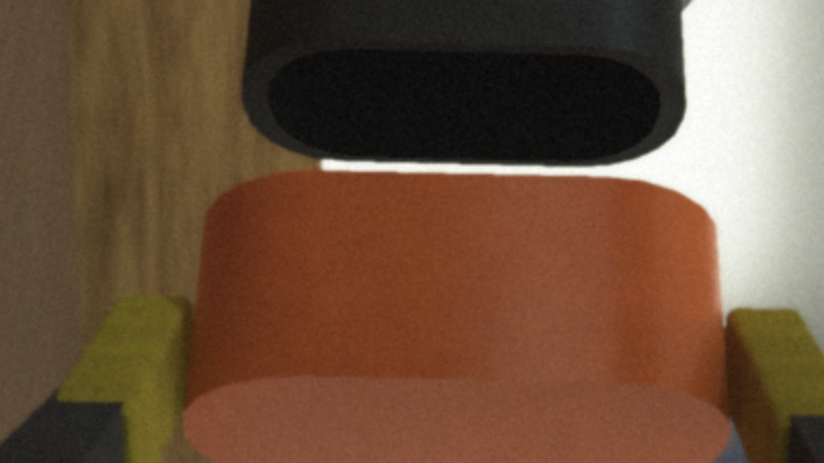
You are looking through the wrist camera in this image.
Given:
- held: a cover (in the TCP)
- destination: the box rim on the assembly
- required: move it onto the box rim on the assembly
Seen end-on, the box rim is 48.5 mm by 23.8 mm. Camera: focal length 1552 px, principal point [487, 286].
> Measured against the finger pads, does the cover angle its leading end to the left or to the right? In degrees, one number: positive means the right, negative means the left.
0
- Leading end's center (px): [461, 241]
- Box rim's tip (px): [464, 108]
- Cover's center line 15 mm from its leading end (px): [458, 373]
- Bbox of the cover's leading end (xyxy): [204, 168, 717, 304]
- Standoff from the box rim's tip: 17 mm
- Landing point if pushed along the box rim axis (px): [464, 108]
